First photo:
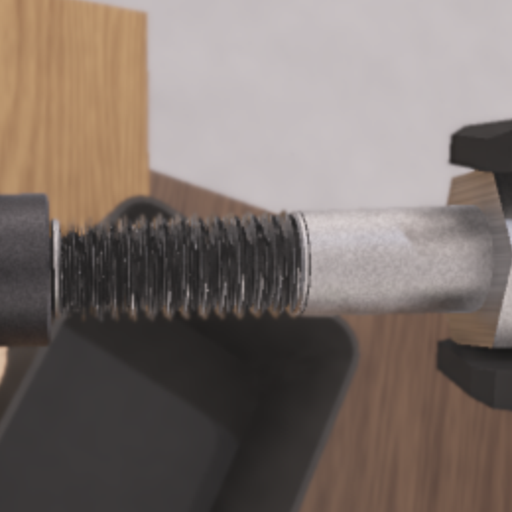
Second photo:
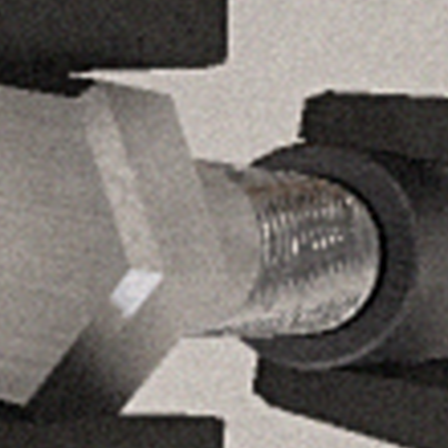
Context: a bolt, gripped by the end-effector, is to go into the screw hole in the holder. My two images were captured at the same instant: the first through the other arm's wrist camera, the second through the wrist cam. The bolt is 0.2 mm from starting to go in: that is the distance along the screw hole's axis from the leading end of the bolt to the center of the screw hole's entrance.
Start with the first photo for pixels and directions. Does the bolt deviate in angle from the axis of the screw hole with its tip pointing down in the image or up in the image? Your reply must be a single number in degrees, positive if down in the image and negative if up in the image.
0
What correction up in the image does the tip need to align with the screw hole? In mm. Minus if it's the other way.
0.0
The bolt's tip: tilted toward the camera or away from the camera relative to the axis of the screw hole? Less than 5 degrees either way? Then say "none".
none
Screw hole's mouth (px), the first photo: (49, 269)
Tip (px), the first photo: (51, 269)
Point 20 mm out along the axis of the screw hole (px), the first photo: (231, 265)
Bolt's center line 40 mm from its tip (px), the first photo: (422, 260)
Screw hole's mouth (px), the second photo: (309, 255)
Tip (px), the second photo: (308, 255)
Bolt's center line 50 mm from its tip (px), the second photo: (20, 239)
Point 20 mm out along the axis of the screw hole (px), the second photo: (214, 249)
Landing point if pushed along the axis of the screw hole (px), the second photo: (308, 255)
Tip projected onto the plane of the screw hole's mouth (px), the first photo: (49, 269)
